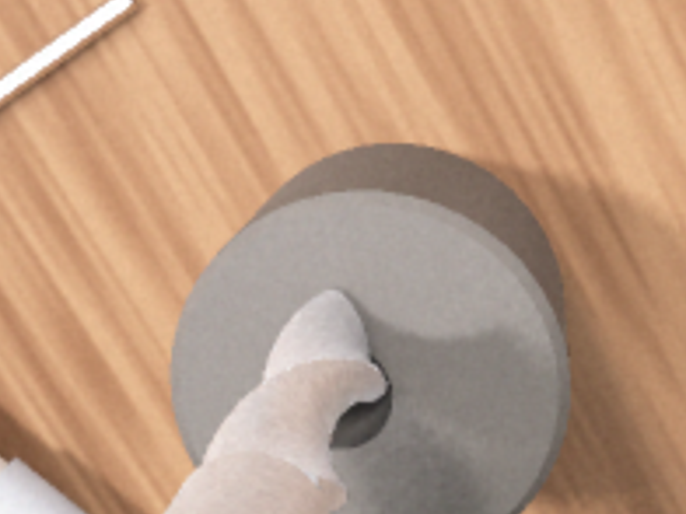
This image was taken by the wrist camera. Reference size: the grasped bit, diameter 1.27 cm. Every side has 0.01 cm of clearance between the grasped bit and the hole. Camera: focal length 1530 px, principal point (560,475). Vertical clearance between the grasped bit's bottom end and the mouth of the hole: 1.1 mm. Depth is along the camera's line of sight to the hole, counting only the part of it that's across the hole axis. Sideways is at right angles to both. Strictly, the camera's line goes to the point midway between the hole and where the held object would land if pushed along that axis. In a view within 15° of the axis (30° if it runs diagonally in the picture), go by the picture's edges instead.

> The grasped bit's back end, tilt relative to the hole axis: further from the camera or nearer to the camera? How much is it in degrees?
further, 1.0°
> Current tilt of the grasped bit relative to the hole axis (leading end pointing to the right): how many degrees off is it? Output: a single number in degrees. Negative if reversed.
+0.4
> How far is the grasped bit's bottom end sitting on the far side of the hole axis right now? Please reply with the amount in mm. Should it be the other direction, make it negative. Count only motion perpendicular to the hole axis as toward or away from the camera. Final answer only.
-6
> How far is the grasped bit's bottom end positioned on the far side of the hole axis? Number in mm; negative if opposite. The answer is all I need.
-6
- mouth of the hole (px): (336,396)
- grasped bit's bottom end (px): (342,343)
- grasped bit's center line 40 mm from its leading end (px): (281,467)
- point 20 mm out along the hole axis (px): (311,453)
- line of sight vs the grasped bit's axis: 17.7°
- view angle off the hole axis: 18.5°
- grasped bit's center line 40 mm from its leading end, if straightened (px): (287,462)
